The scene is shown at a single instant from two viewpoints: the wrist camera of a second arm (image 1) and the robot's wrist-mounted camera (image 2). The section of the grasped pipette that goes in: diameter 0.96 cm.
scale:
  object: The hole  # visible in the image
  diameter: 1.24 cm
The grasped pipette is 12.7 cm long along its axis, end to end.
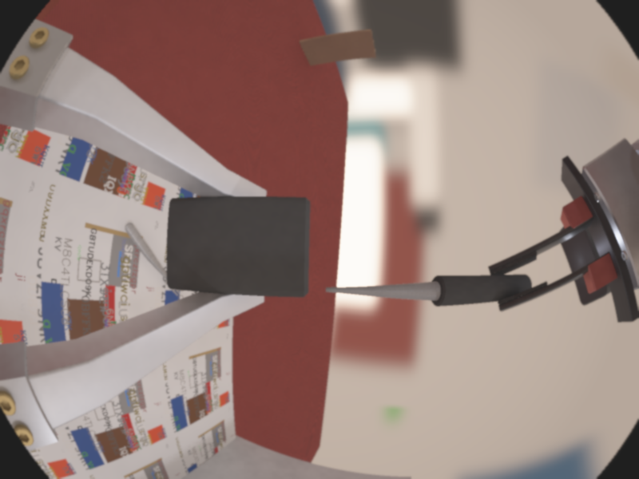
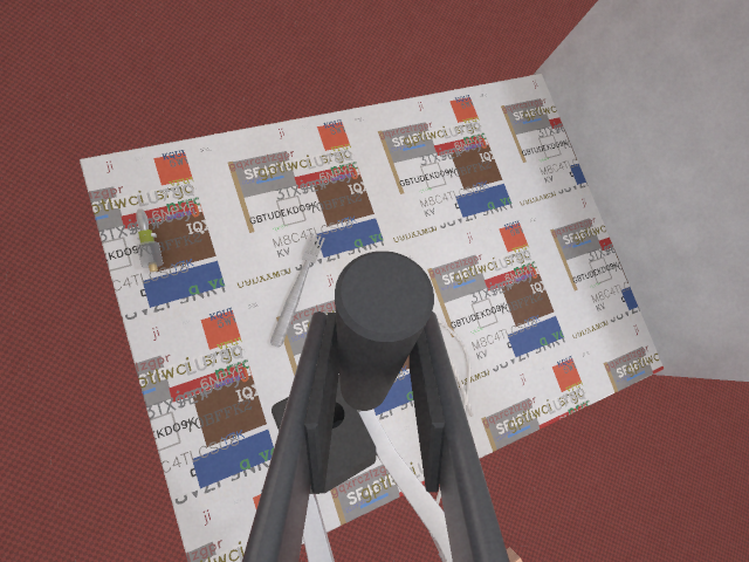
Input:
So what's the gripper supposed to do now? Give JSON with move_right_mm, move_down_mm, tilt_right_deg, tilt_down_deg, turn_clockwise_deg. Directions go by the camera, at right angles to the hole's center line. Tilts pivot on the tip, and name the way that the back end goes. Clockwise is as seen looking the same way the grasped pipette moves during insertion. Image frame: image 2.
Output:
{"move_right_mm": -13.4, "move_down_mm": 0.6, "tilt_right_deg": -4, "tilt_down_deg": -3, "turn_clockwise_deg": 0}
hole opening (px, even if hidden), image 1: x=306, y=261
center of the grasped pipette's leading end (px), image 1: x=325, y=289
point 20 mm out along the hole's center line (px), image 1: x=349, y=261
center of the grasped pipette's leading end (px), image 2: x=359, y=410
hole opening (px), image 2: x=331, y=414
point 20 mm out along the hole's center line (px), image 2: x=326, y=406
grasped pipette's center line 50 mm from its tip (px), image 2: x=363, y=389
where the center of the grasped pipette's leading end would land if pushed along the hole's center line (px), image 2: x=359, y=413
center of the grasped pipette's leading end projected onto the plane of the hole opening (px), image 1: x=306, y=289
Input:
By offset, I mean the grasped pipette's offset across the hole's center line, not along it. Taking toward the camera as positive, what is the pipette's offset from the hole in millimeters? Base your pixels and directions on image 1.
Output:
4.4 mm
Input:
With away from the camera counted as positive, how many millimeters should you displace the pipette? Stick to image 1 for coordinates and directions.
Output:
4.4 mm
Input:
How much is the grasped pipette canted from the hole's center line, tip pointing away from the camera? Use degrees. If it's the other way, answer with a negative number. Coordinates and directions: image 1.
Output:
4
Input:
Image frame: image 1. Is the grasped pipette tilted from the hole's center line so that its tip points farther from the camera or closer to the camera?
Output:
farther
